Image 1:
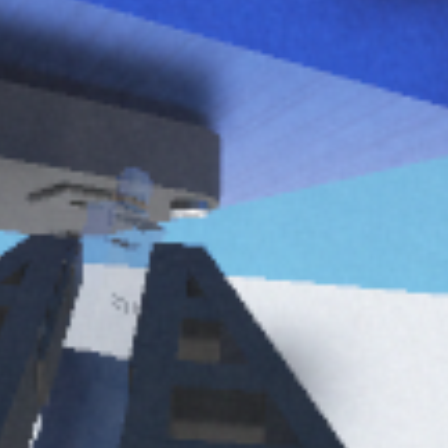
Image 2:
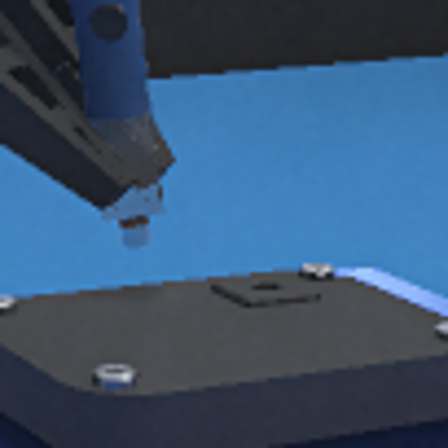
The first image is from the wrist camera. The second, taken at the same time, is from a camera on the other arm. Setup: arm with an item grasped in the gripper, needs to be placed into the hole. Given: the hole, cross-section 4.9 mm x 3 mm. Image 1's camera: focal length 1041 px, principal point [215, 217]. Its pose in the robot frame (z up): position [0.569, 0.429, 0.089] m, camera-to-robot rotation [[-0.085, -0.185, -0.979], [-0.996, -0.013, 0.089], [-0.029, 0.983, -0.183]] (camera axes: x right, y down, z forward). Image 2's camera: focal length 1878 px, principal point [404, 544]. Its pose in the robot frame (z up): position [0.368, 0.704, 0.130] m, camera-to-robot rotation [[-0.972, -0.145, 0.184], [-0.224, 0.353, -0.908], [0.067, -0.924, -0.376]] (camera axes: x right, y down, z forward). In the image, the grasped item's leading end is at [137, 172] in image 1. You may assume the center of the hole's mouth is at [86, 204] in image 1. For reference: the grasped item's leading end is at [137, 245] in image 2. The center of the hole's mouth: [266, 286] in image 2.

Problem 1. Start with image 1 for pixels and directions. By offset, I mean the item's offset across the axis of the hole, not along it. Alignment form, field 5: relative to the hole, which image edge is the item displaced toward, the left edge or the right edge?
Right edge

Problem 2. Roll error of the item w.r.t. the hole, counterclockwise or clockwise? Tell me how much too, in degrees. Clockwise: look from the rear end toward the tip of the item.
Can't tell exactly from this view: probably between 50° clockwise and 12° clockwise. I'd look again from closer, or from another side.

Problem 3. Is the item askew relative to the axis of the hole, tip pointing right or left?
Right

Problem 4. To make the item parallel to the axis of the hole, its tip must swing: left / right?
Left

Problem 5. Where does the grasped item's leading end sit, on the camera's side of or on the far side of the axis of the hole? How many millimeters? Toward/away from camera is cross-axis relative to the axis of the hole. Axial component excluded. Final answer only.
24 mm to the camera's side

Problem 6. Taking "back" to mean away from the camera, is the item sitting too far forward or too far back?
too far forward

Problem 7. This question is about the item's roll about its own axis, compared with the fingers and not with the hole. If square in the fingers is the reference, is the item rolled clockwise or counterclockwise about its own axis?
Counterclockwise

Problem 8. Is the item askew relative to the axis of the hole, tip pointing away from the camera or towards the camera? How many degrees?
4° away

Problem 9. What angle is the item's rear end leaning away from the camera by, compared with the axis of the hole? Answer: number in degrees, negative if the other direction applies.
-4
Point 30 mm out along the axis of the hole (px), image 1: [73, 444]
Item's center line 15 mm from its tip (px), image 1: [108, 310]
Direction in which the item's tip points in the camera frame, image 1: [0.18, -0.95, 0.26]
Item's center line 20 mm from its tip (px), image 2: [118, 110]
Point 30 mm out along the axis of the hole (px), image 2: [275, 67]
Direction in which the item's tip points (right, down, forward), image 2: [0.06, 0.87, 0.48]
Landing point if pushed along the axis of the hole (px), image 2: [137, 252]
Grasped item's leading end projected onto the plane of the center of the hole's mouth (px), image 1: [138, 163]
